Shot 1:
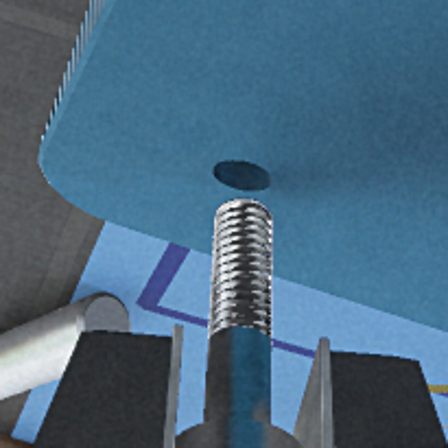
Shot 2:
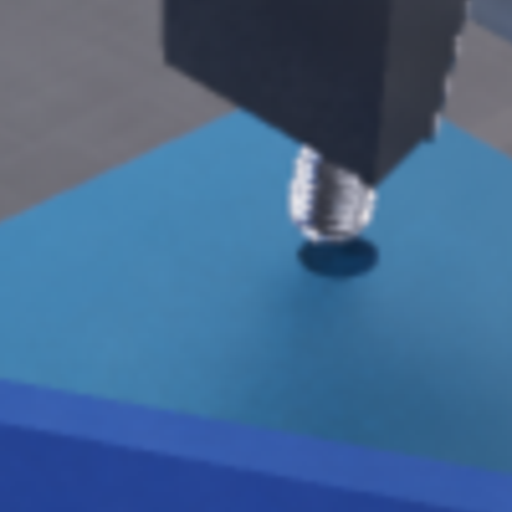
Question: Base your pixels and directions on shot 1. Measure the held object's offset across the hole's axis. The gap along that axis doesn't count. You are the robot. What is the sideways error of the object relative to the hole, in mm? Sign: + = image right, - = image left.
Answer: +0.6 mm
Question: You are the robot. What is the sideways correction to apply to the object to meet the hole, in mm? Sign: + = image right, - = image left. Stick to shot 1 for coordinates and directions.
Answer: -0.6 mm
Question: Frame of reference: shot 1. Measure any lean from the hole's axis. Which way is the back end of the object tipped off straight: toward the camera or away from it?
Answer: The back end is tipped toward the camera.
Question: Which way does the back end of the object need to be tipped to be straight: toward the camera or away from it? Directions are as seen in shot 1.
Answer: The back end needs to be tipped away from the camera.
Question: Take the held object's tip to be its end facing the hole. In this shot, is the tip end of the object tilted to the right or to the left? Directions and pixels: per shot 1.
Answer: It's tilted to the left.
